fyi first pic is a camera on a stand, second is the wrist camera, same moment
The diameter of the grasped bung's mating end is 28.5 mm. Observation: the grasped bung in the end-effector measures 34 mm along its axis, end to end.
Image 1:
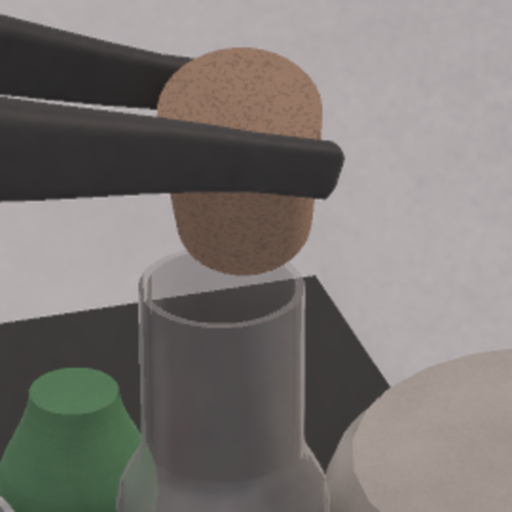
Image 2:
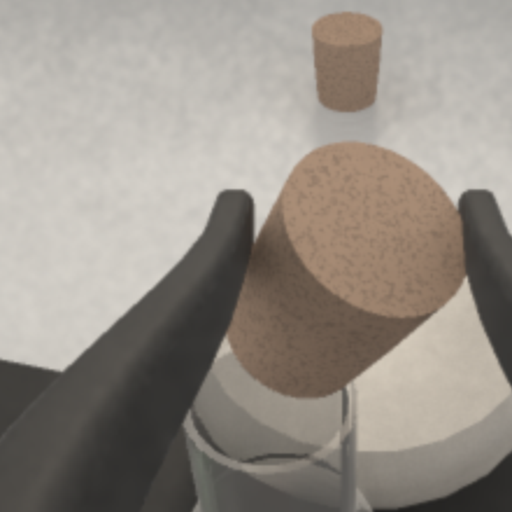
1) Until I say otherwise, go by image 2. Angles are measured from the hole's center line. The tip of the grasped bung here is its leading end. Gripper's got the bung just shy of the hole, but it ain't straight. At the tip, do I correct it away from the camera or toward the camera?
Toward
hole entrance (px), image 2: (269, 401)
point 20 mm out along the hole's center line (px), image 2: (262, 325)
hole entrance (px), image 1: (221, 285)
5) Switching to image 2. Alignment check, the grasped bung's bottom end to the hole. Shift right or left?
left
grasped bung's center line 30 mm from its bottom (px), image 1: (240, 126)
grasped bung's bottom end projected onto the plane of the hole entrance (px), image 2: (299, 392)
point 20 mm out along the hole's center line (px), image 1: (220, 195)
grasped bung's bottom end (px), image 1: (244, 218)
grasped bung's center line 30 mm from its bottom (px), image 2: (367, 239)
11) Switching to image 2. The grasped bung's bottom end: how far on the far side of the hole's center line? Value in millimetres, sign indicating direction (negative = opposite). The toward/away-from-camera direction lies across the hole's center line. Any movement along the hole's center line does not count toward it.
1.6
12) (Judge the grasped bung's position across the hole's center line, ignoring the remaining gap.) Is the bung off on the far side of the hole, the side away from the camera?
Yes
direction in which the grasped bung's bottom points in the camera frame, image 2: [-0.41, 0.53, 0.74]
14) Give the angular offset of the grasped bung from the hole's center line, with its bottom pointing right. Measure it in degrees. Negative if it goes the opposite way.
-22
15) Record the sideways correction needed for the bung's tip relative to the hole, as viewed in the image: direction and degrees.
Right, 22°
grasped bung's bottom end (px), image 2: (296, 329)
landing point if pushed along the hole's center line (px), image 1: (244, 295)
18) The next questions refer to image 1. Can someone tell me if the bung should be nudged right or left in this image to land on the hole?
It should be nudged left.
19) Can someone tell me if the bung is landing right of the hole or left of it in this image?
It's landing right of it.
